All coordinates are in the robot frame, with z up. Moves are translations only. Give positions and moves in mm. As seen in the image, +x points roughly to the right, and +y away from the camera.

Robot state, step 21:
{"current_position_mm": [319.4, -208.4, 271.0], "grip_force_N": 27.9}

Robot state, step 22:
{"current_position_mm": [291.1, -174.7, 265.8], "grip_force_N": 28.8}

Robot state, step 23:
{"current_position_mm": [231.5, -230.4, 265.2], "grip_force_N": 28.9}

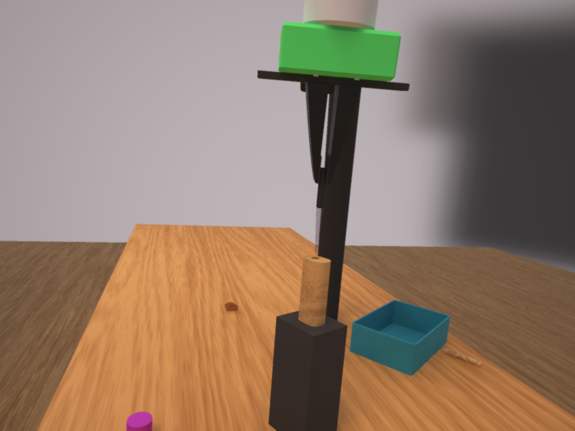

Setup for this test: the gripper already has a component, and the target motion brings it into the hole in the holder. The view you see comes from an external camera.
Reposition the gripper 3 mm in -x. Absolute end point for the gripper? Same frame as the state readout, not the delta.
[228.5, -230.4, 265.2]
